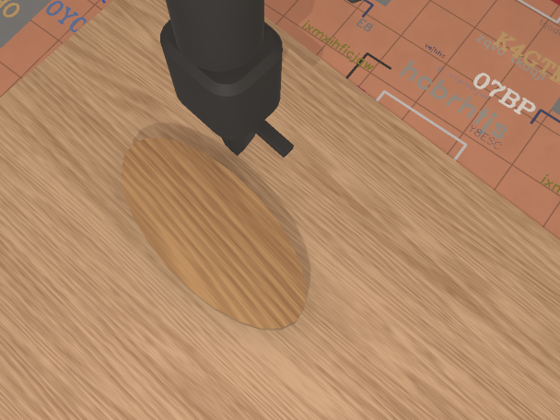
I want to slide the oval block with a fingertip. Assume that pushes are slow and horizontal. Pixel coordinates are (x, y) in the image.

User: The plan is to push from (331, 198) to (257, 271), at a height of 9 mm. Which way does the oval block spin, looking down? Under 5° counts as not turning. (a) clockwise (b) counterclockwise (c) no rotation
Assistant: a
